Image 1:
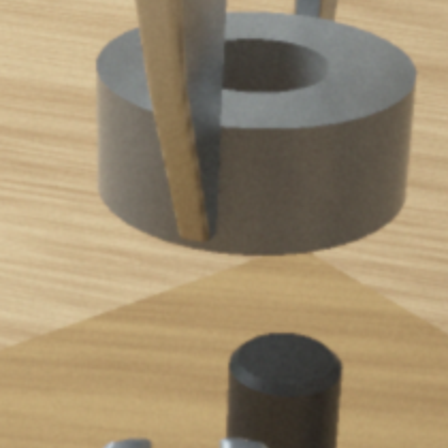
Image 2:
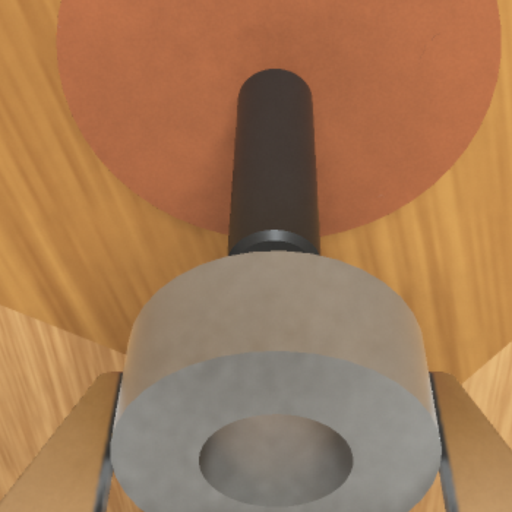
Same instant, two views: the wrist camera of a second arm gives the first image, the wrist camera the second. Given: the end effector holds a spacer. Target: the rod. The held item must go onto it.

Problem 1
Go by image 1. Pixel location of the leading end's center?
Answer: (251, 184)
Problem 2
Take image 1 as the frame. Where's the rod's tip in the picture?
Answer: (286, 357)
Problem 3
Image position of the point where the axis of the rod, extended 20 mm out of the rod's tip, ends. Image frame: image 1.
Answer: (293, 241)
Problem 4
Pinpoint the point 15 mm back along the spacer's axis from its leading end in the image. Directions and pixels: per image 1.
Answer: (254, 89)
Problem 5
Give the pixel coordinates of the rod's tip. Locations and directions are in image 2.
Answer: (274, 271)
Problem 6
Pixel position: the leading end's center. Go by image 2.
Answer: (276, 360)
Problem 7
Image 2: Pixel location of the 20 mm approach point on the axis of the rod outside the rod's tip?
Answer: (273, 353)
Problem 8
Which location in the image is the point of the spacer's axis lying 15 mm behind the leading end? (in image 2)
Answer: (276, 440)
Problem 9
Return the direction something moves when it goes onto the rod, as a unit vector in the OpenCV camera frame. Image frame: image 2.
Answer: [0.00, -0.65, 0.76]
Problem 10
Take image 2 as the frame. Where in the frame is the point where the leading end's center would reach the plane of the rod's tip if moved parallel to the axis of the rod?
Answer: (276, 242)
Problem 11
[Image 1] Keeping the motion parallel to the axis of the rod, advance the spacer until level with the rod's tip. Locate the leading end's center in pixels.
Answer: (243, 346)
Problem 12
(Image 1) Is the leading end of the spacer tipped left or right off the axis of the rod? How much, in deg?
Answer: 0°
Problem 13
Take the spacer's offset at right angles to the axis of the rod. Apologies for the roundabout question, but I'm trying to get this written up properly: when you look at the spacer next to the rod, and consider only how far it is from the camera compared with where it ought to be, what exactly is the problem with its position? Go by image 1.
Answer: It's too far from the camera
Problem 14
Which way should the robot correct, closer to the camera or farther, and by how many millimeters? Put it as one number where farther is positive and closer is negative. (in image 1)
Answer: -2.4 mm
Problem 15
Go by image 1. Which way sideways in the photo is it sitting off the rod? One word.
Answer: left
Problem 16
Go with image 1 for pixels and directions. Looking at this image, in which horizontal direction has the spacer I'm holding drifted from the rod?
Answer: To the left.
